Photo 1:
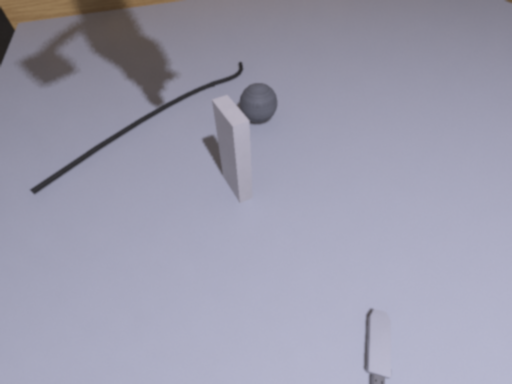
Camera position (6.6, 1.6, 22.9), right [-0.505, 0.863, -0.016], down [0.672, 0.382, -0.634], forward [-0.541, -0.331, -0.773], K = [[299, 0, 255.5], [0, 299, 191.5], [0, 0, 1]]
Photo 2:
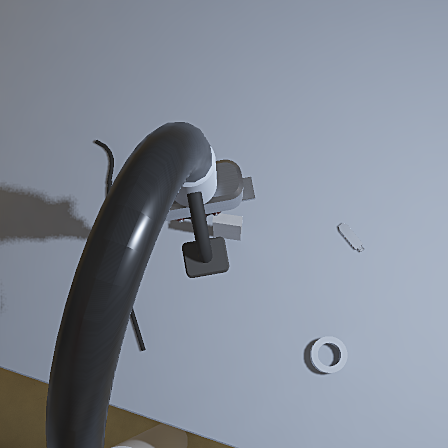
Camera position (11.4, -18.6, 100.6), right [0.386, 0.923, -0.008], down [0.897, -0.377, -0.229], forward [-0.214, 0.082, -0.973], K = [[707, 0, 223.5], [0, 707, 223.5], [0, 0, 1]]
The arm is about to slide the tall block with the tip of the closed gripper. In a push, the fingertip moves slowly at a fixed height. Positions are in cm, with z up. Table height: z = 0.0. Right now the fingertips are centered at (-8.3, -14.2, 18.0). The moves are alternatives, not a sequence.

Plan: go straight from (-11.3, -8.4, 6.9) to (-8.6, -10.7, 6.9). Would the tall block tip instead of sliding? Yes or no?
Yes

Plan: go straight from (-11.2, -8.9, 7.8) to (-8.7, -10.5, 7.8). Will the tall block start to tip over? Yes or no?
Yes
